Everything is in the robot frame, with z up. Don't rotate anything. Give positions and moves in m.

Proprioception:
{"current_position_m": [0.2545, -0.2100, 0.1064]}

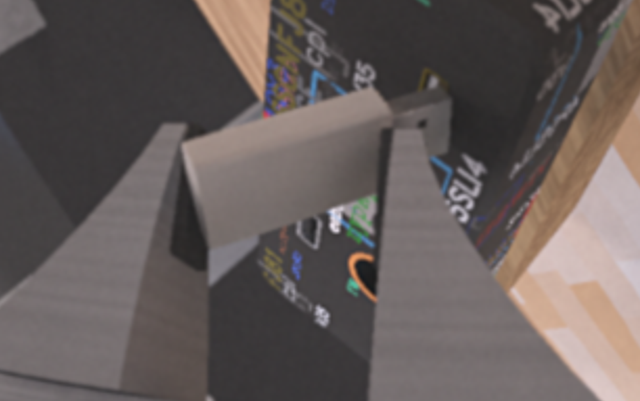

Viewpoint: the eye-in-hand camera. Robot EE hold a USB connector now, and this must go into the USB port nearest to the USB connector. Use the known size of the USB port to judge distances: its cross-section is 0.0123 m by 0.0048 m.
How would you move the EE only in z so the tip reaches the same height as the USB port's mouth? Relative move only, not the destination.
[0.0000, 0.0000, -0.0013]
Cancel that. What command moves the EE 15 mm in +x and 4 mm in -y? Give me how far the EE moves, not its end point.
[0.0150, -0.0040, 0.0000]
